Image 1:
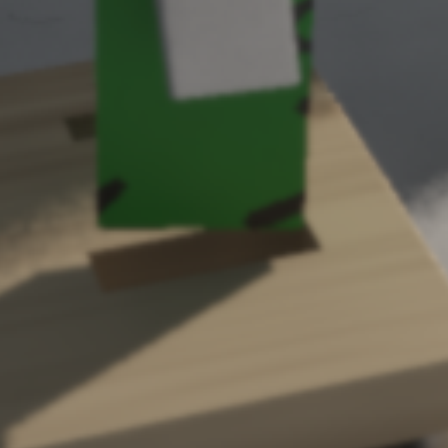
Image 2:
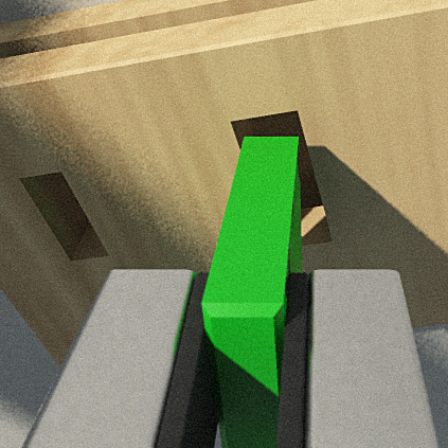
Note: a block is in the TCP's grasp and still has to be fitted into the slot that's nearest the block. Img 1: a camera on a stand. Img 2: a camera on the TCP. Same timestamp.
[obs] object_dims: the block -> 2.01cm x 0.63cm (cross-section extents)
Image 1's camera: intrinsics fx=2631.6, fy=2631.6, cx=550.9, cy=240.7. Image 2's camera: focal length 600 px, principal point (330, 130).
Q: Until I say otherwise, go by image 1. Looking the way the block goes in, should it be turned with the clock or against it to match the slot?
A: Against it
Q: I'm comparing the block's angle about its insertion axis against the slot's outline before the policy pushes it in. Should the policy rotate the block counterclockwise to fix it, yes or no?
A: Yes.
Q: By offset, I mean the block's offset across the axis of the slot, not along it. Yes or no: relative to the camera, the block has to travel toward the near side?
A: Yes
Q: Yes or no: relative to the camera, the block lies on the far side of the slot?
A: Yes
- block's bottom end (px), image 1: (200, 217)
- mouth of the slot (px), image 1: (204, 251)
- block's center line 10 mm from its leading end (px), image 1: (201, 127)
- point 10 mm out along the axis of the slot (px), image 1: (195, 162)
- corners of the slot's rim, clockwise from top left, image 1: (85, 252), (301, 210), (323, 250), (102, 293)
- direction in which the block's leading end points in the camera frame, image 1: [-0.08, 0.86, 0.50]
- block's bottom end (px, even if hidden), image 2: (275, 203)
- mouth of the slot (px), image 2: (285, 185)
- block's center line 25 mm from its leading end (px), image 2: (253, 369)
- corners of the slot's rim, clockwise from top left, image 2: (230, 121), (297, 110), (332, 241), (274, 249)
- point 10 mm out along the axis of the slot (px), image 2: (279, 241)
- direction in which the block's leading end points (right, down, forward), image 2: [0.00, -0.48, 0.88]
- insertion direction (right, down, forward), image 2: [0.00, -0.57, 0.82]
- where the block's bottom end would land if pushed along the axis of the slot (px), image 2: (277, 186)
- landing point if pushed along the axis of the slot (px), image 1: (203, 246)
